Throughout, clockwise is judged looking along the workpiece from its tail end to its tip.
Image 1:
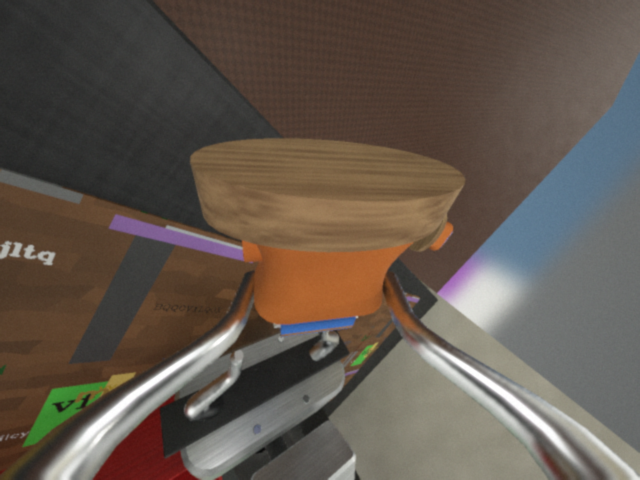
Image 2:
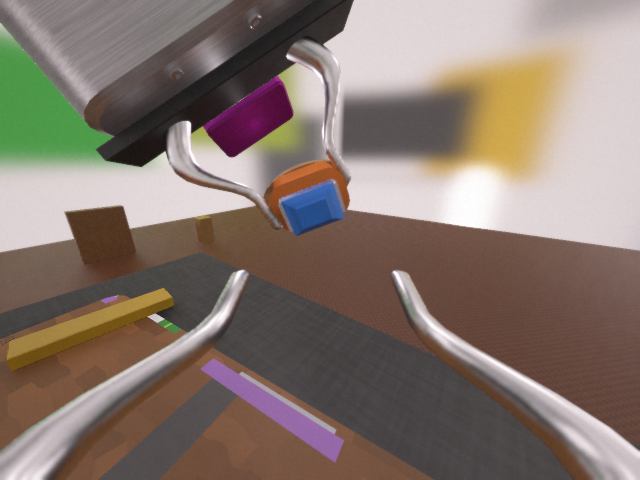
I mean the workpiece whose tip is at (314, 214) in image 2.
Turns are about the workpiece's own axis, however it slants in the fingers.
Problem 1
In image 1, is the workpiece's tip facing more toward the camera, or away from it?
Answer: Away

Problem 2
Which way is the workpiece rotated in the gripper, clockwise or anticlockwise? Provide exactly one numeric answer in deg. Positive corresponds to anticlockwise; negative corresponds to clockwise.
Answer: 12
